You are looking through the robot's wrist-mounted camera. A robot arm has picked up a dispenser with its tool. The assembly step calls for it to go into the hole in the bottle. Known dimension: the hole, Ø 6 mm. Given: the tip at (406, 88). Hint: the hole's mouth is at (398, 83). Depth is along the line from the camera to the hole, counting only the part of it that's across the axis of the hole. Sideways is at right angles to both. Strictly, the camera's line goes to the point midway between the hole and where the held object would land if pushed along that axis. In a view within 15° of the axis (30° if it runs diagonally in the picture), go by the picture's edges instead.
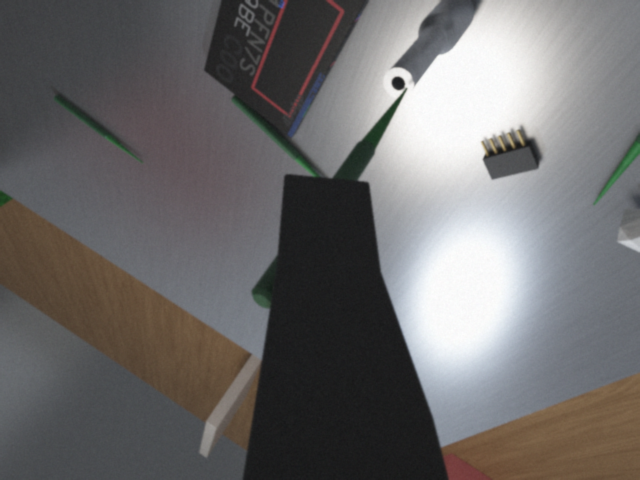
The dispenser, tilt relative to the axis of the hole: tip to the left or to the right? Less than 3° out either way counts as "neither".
neither
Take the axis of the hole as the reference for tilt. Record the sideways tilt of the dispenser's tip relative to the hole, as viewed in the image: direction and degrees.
Left, 1.8°
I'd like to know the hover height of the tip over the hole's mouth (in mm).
2.0
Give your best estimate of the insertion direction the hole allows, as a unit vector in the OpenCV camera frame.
[0.46, -0.64, 0.62]
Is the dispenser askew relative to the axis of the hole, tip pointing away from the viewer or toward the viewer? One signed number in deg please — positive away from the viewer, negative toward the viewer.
1.5
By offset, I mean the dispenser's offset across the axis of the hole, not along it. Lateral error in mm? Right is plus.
3.7 mm
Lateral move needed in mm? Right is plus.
-3.7 mm
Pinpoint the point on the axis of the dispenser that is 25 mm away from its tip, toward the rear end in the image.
(385, 120)
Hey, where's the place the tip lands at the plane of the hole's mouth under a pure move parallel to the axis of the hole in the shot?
(408, 86)
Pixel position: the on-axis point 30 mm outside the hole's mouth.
(367, 121)
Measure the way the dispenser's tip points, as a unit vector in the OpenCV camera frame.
[0.42, -0.65, 0.64]
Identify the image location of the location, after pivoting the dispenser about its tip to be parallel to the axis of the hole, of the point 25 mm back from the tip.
(382, 120)
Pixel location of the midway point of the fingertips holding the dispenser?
(321, 210)
